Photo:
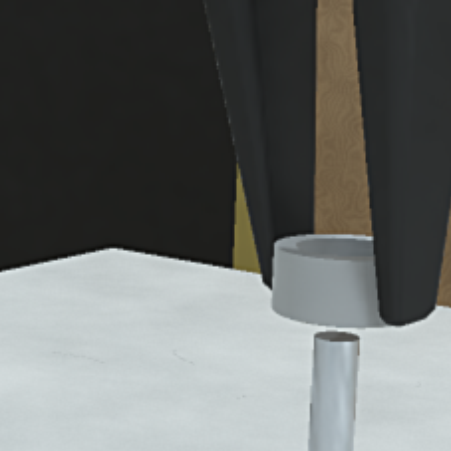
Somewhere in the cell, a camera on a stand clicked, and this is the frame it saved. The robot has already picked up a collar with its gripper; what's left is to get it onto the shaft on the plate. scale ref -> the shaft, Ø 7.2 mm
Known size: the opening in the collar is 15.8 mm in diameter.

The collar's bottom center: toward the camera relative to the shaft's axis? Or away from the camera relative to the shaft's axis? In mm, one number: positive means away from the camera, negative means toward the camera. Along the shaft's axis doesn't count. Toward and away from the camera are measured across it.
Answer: 0.6
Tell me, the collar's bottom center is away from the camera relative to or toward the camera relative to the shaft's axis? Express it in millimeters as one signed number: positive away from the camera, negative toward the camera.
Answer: 0.6
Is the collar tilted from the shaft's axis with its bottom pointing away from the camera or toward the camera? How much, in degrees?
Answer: 0°
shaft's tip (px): (337, 336)
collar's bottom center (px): (342, 311)
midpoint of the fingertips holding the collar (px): (345, 303)
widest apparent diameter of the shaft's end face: 46 px
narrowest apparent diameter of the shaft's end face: 11 px
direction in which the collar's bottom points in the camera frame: [0.01, 0.98, 0.21]
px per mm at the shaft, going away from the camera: 1.5
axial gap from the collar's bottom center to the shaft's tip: 4.1 mm
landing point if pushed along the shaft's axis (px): (340, 335)
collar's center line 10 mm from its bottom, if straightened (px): (345, 252)
